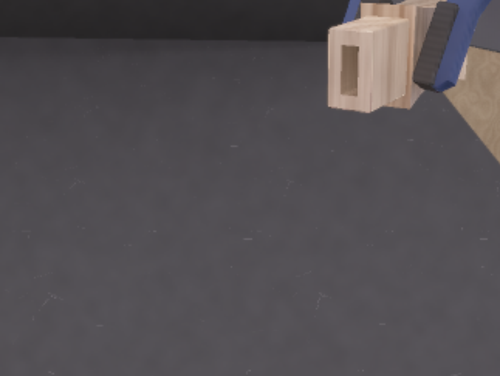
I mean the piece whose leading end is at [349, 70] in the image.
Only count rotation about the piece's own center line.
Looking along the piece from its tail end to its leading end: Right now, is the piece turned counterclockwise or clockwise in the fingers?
Clockwise
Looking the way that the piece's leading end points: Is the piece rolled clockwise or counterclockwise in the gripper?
Clockwise
